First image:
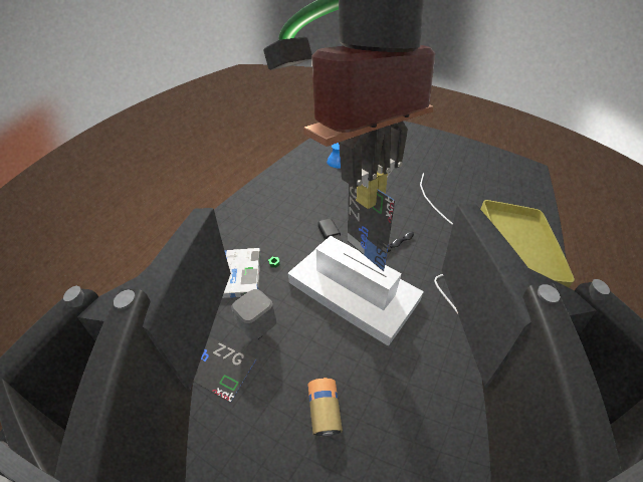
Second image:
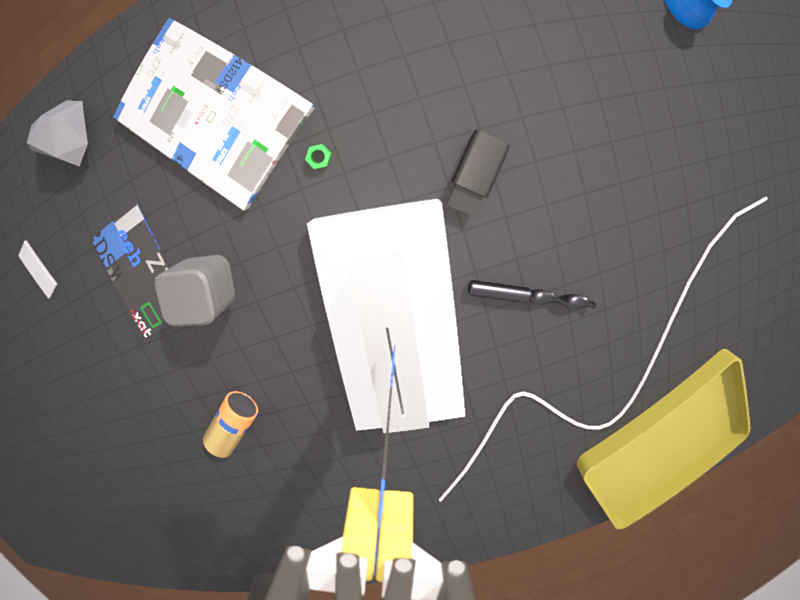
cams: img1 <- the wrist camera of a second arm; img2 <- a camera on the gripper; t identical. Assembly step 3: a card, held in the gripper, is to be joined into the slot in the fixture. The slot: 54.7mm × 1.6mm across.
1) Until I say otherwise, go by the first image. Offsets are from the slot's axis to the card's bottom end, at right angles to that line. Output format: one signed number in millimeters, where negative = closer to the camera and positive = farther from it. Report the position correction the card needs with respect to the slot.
3
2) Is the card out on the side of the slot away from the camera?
No
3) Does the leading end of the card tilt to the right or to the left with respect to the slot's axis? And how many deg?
1 degree right
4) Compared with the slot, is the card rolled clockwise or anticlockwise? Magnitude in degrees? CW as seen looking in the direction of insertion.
14 degrees clockwise
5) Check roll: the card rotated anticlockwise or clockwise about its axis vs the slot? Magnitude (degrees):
14 degrees clockwise
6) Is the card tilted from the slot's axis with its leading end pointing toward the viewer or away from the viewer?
away
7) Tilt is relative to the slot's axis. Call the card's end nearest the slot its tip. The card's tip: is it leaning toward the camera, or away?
away
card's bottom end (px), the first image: (364, 256)
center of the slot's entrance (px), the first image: (364, 264)
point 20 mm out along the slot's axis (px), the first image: (366, 251)
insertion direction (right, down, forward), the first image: [-0.01, 0.72, 0.69]
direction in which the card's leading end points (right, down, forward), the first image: [0.02, 0.71, 0.71]
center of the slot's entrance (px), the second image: (395, 374)
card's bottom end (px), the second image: (390, 393)
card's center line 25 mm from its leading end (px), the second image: (387, 423)
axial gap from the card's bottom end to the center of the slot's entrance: 16 mm
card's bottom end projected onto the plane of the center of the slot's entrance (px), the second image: (390, 376)
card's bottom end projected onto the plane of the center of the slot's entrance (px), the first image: (363, 266)
